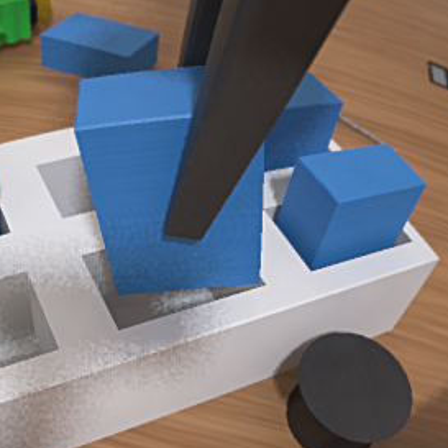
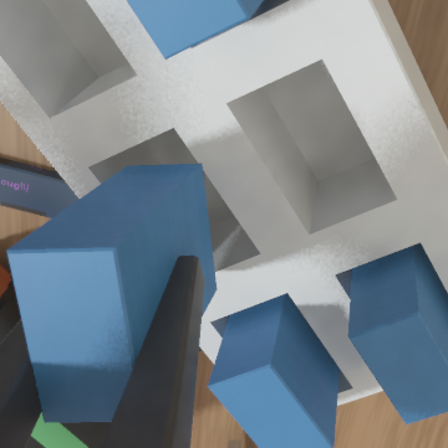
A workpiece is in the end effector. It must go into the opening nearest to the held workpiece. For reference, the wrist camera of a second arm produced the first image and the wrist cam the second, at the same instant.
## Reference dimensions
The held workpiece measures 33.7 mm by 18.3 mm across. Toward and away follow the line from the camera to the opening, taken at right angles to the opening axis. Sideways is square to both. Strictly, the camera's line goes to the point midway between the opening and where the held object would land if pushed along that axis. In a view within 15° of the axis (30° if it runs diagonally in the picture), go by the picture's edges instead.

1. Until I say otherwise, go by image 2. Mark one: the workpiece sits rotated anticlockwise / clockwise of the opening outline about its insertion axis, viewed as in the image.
clockwise

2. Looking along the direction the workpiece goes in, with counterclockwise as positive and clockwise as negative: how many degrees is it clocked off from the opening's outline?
-23.1°

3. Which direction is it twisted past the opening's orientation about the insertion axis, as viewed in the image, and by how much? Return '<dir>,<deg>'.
clockwise,23.1

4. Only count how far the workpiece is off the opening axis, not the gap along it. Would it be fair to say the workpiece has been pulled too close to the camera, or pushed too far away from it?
pushed

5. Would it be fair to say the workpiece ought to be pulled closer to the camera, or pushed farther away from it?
pulled

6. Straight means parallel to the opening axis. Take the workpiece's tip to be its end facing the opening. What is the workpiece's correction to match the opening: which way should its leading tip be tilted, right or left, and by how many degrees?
Left, 6.5 degrees

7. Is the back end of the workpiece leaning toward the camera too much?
Yes

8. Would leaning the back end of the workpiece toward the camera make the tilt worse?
Yes

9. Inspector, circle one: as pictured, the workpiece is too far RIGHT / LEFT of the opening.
Right

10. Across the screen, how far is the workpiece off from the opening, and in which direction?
1.1 mm to the right

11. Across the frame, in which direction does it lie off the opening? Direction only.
right
